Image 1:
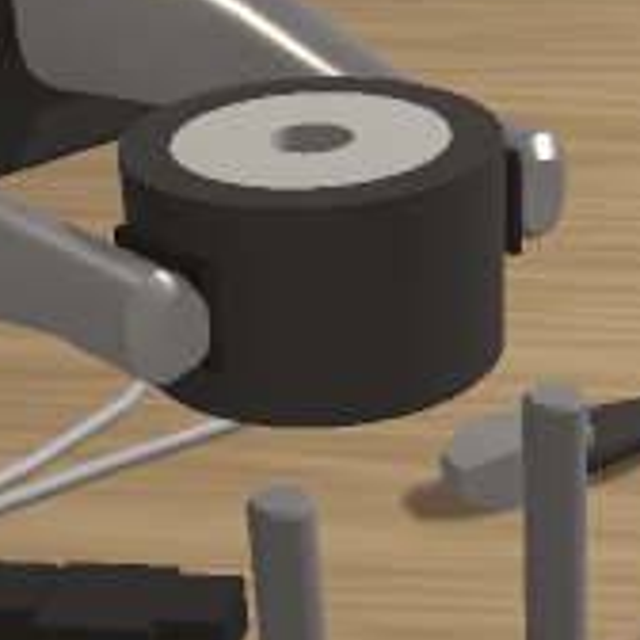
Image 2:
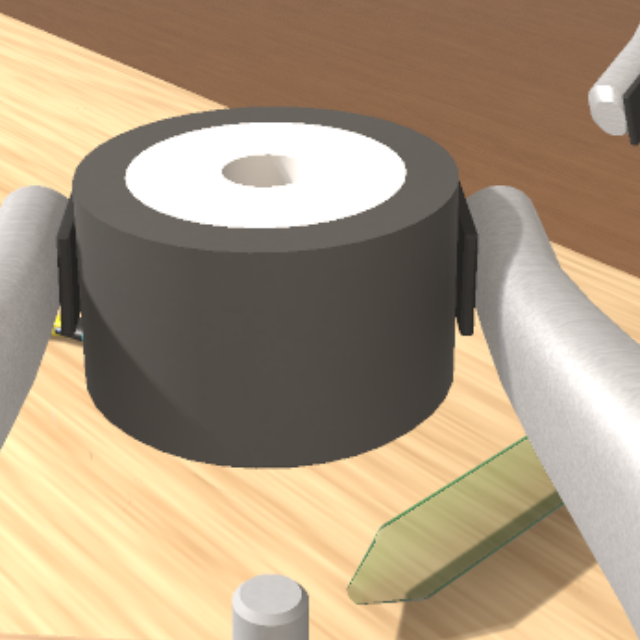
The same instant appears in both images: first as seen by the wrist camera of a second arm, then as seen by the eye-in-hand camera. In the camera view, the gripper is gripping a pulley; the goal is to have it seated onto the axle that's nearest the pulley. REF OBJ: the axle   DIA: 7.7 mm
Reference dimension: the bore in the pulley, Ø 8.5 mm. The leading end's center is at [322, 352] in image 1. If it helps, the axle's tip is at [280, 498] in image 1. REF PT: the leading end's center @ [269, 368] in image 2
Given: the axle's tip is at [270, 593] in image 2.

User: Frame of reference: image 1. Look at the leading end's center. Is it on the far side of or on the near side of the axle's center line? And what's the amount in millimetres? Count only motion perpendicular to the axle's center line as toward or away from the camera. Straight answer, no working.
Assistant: Near side, 7.5 mm
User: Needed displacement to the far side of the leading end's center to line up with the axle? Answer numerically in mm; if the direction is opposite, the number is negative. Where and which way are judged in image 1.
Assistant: 7.5
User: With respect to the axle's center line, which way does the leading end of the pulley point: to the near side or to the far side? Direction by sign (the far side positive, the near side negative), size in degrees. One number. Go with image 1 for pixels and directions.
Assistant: -1
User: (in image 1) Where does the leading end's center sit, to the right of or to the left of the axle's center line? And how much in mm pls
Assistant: Right, 5.7 mm
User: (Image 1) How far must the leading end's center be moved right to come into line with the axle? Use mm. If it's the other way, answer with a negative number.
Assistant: -5.7
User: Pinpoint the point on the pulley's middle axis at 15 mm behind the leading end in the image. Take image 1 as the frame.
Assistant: [314, 207]
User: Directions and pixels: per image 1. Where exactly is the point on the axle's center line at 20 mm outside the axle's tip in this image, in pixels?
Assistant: [265, 326]
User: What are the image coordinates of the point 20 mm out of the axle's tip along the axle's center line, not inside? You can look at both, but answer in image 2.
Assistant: [270, 418]
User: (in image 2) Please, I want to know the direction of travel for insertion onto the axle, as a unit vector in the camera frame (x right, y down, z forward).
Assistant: [0.00, 0.95, 0.32]
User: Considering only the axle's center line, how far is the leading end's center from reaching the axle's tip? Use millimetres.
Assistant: 20.0 mm
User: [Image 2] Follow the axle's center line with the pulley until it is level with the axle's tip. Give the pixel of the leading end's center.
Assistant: [269, 535]
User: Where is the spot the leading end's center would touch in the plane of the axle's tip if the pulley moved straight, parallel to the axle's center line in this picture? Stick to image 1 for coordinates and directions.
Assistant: [335, 527]
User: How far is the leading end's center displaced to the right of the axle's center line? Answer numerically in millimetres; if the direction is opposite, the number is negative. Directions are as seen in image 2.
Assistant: -0.1
